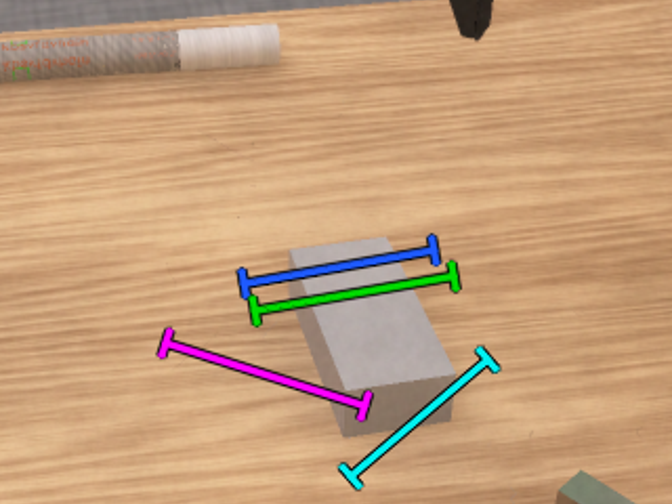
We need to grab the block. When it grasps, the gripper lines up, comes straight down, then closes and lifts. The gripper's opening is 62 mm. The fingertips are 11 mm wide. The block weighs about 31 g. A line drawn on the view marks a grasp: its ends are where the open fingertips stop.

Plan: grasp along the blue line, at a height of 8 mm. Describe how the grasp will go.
It's held firmly, and lifts cleanly.
